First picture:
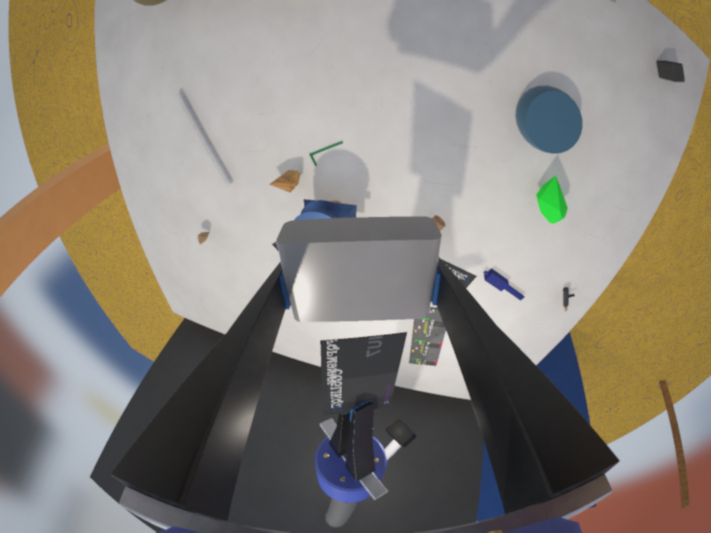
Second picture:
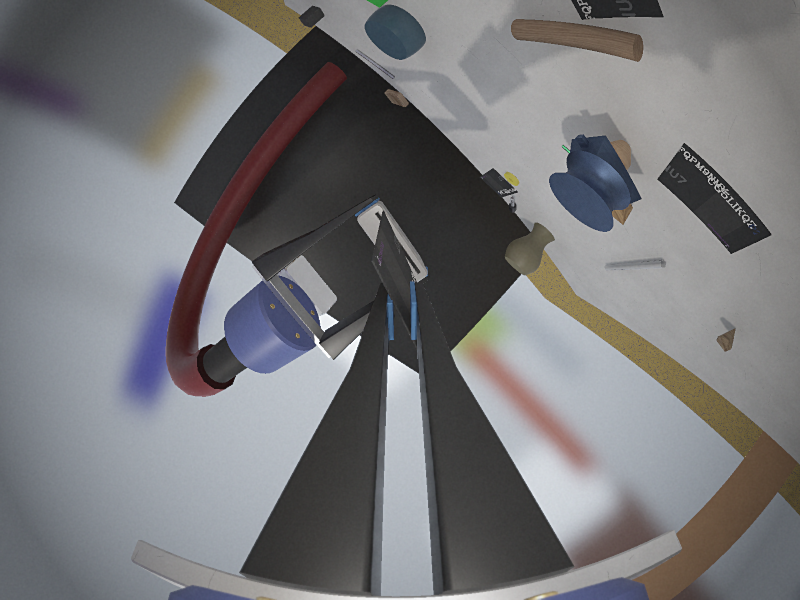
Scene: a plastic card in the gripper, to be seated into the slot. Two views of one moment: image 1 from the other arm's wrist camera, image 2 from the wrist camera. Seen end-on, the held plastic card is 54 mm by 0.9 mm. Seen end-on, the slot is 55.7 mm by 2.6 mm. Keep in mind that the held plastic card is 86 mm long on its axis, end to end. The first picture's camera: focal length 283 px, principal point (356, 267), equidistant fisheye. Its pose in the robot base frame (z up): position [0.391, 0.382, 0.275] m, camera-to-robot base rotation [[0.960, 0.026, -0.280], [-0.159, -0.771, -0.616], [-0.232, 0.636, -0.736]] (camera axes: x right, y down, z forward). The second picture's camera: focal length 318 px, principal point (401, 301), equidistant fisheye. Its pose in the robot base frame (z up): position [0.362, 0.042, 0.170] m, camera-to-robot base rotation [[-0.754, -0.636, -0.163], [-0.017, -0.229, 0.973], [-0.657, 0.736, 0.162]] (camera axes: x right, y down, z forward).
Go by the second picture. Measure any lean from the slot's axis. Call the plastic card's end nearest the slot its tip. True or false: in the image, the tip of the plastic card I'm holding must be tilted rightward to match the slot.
False
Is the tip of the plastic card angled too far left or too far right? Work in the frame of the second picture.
Too far right
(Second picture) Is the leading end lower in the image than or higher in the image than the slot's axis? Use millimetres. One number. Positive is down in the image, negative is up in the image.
-3
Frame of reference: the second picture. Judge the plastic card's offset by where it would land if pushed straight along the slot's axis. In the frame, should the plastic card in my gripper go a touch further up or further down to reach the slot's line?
down
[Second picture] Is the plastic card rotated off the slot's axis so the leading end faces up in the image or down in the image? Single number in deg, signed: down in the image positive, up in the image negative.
-7.8
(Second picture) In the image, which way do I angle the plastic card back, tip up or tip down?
Tip down
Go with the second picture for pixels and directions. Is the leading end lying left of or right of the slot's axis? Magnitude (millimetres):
0 mm
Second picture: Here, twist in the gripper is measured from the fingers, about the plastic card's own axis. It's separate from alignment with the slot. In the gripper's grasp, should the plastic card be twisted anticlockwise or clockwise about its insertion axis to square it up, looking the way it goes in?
Clockwise
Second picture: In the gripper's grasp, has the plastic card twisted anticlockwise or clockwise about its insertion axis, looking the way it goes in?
Anticlockwise
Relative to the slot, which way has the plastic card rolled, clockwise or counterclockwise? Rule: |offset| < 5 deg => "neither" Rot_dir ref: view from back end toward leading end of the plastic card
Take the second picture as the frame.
clockwise
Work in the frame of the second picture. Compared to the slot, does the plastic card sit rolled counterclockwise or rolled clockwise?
clockwise
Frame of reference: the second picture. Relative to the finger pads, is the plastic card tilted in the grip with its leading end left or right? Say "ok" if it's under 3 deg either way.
ok
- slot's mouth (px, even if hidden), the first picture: (360, 302)
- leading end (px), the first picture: (365, 336)
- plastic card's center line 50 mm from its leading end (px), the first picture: (359, 386)
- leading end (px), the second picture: (400, 247)
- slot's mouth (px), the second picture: (398, 243)
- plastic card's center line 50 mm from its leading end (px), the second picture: (401, 280)
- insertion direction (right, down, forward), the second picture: [-0.05, -0.36, 0.93]
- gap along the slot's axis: 30 mm
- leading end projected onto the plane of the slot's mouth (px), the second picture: (398, 240)
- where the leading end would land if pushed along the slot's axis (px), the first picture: (364, 300)
